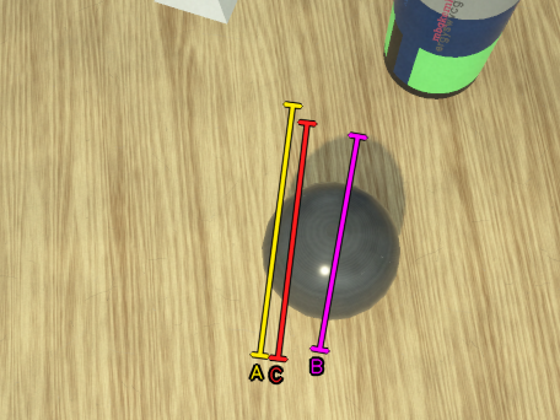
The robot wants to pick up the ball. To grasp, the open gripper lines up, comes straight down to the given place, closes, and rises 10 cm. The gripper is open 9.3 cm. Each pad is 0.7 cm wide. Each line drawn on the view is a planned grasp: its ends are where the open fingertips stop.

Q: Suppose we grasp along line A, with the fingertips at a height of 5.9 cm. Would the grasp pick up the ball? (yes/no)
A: no
